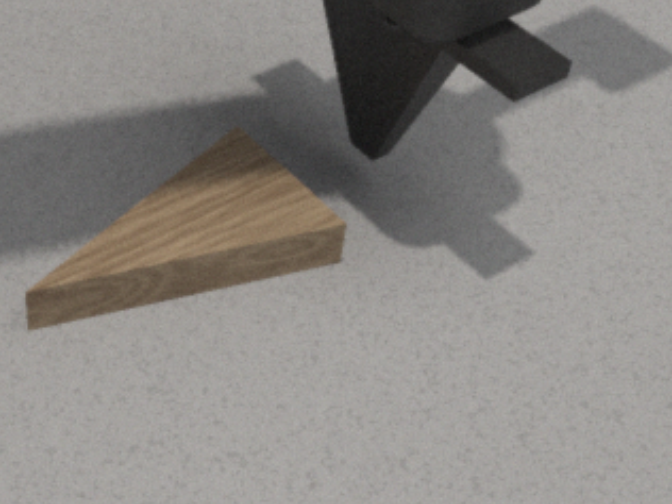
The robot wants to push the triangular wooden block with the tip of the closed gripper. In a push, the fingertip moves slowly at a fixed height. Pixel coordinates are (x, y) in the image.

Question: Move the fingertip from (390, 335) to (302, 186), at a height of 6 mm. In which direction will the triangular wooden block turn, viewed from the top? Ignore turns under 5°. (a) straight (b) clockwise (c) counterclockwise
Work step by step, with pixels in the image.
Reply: In the image, it goes mostly up.
The center of mass is at (206, 229). Projected to the push's height, it's at (205, 233).
The push's line passes right of the center of mass.
Pushing up, right of the center of mass, turns it counterclockwise.
Answer: c
